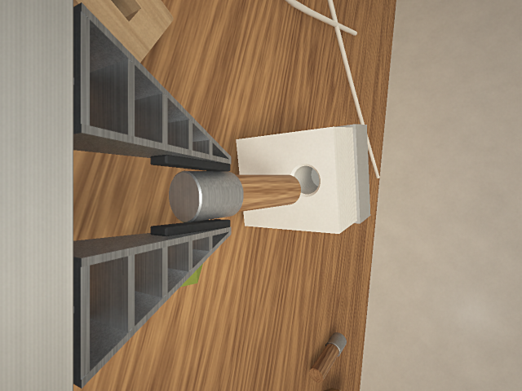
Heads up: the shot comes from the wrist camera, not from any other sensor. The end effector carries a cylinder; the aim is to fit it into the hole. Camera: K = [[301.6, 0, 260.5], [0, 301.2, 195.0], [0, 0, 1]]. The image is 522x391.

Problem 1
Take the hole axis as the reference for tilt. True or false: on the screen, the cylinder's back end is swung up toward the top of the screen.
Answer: True

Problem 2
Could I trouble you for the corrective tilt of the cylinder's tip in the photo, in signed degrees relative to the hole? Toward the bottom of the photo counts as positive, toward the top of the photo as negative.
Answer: -7°

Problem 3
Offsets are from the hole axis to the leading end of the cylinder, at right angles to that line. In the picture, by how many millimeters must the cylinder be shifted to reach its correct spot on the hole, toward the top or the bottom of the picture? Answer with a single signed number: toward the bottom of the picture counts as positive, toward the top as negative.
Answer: -2 mm

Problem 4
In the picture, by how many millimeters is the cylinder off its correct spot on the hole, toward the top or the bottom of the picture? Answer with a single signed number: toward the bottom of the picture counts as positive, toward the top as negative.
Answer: +2 mm

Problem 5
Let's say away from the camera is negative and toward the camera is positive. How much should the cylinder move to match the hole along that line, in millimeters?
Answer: -1 mm
